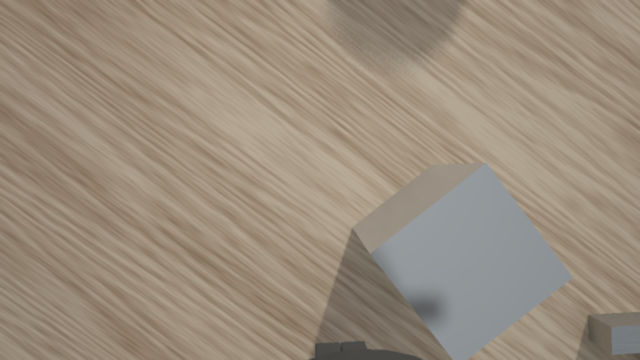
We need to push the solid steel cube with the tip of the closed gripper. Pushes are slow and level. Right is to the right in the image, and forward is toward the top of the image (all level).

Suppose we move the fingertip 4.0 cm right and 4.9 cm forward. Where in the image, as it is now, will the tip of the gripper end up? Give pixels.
[438, 229]

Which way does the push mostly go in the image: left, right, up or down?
up

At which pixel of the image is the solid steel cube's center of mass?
[442, 247]

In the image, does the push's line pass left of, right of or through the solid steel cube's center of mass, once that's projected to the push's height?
Left of it

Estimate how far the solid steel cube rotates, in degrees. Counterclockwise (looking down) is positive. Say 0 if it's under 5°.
-30
